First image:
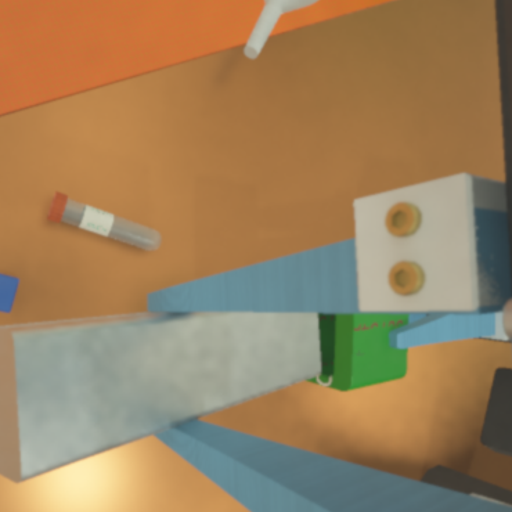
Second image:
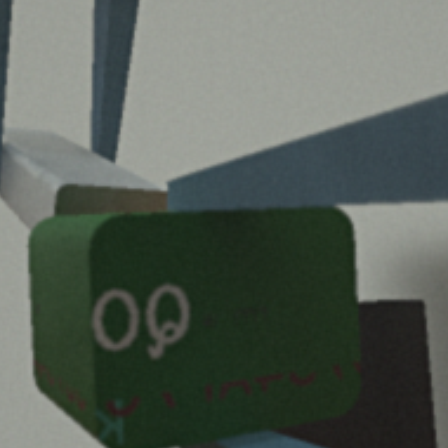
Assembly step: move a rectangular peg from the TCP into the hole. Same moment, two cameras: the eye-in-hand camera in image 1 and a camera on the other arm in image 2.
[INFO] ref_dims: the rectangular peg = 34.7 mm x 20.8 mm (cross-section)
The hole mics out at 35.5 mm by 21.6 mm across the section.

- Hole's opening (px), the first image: [317, 340]
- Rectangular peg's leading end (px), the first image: [298, 336]
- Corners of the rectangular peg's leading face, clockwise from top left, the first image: [276, 299], [316, 297], [321, 376], [280, 373]
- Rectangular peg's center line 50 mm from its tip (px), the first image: [228, 351]
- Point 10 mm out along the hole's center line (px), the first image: [304, 342]
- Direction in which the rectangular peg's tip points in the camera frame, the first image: [0.69, -0.04, 0.73]
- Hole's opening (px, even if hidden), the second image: [132, 309]
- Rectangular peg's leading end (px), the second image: [114, 224]
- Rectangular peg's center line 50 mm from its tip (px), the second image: [68, 189]
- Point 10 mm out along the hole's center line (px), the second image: [119, 305]
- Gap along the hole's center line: 35.4 mm
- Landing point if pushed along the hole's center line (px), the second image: [161, 224]
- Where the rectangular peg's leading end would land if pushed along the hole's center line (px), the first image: [348, 330]
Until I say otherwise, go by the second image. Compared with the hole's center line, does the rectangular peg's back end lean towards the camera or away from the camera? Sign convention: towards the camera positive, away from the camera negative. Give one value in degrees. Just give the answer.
3
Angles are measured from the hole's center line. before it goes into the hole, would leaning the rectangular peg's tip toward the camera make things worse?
no
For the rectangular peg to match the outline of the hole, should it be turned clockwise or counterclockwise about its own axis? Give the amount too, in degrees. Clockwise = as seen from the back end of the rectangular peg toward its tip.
Clockwise, 6°
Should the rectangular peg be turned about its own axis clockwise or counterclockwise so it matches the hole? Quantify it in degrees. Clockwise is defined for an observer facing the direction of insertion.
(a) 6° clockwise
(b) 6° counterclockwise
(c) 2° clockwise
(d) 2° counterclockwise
a
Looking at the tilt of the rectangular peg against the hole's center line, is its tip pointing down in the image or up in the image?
Down
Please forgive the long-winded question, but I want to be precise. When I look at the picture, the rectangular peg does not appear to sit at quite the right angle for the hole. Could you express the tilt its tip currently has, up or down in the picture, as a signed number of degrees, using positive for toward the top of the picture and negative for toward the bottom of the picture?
-13°
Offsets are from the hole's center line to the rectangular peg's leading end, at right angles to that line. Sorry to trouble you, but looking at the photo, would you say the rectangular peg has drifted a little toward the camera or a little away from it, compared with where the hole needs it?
away
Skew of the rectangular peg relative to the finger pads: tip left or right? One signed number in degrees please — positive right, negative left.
1
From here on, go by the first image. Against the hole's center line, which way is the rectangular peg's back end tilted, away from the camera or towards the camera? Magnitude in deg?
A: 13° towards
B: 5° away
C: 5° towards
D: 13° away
A
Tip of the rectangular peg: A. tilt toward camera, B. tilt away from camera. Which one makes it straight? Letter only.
A
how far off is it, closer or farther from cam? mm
closer, 21.0 mm
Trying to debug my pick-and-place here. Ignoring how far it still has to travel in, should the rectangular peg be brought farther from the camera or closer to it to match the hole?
Farther
